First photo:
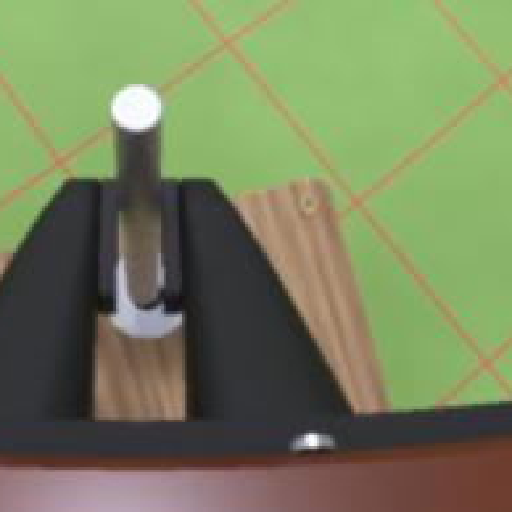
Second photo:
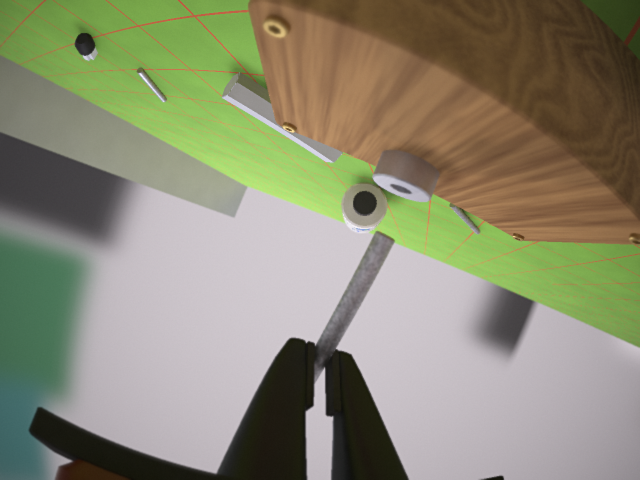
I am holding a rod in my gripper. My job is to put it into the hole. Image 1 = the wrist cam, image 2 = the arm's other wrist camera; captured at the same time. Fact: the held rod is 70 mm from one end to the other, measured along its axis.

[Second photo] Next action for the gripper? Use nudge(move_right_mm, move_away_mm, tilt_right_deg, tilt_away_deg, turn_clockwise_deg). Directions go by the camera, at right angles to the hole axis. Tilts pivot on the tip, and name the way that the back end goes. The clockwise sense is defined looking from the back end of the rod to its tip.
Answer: nudge(-0.8, -0.2, 5, -10, 0)
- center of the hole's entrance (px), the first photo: (146, 294)
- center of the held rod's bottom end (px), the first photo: (142, 289)
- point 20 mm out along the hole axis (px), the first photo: (147, 284)
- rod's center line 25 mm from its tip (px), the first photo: (141, 242)
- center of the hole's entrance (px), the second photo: (401, 189)
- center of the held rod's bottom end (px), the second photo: (385, 235)
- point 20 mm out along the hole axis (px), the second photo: (373, 258)
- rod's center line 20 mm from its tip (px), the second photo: (352, 299)
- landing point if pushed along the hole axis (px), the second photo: (403, 190)
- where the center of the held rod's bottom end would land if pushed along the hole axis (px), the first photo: (142, 295)
